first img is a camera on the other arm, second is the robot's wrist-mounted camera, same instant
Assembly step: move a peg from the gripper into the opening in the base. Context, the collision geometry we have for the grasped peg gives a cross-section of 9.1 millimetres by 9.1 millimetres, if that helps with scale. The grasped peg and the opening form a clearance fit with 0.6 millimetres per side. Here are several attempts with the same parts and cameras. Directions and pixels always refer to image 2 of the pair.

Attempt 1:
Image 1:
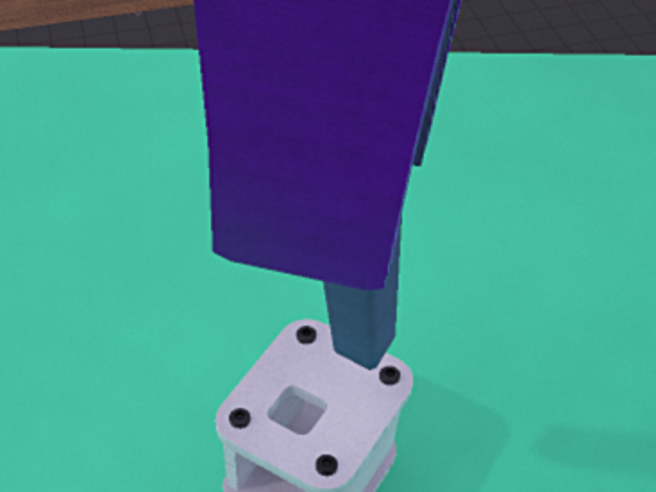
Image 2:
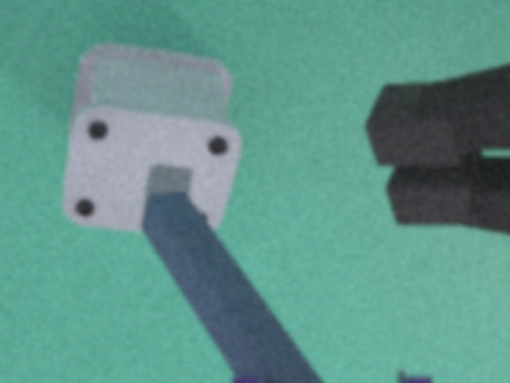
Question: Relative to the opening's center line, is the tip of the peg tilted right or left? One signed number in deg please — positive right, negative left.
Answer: -20

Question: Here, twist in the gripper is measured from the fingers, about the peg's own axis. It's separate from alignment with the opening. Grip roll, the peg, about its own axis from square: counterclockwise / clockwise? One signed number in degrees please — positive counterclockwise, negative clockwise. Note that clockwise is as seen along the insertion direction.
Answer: -18

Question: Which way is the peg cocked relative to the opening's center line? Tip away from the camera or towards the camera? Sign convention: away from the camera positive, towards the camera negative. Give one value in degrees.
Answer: -1

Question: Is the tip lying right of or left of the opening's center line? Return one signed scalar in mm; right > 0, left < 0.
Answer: -1.5

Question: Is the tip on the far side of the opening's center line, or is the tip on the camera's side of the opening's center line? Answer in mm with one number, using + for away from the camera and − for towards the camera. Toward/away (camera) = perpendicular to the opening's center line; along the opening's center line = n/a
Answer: -11.8
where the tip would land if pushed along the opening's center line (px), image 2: (160, 141)

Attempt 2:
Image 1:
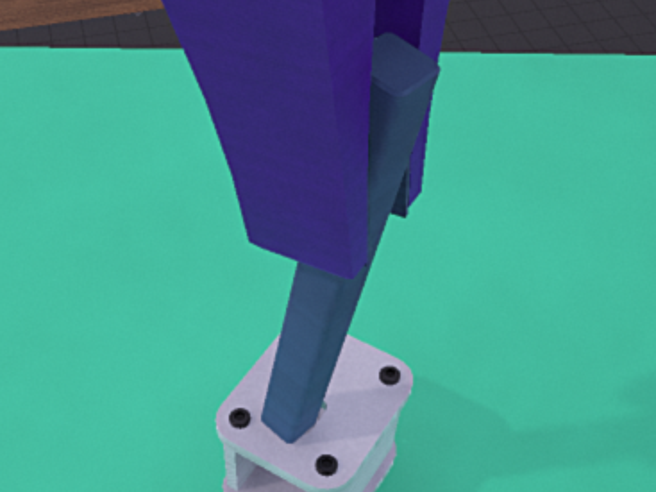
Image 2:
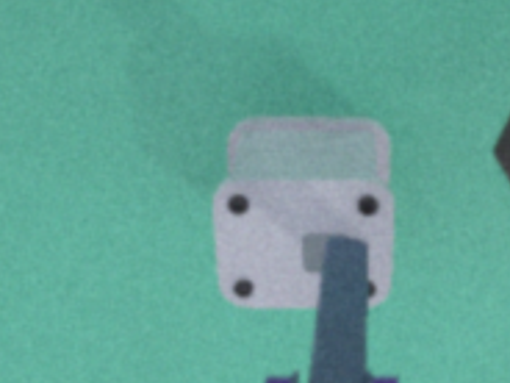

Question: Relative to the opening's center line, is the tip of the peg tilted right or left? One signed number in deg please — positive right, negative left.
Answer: 1

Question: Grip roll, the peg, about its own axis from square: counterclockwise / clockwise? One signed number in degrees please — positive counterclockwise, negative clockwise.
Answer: -10

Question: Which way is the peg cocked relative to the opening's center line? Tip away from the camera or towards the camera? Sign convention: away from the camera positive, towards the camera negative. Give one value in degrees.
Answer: 8

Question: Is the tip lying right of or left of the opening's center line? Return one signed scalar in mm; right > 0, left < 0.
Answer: 4.1

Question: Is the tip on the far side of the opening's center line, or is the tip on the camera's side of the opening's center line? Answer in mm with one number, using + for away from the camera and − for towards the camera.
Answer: -0.3
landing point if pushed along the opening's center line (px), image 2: (345, 253)
